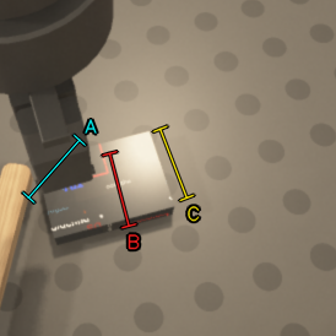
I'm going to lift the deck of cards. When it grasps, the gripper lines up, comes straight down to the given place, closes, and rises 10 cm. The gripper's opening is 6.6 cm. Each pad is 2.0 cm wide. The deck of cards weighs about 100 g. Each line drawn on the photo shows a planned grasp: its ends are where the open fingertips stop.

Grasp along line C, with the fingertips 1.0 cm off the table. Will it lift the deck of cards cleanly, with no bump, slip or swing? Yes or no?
No
